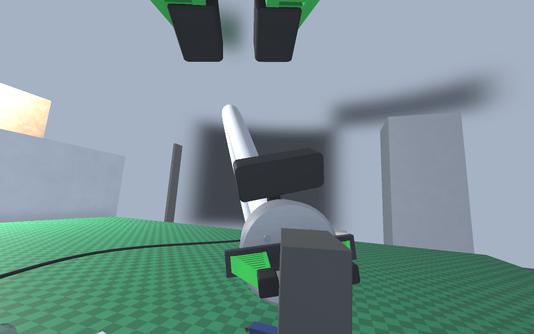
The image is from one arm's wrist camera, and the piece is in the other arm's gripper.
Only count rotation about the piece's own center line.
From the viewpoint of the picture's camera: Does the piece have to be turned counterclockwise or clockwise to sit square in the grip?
Counterclockwise
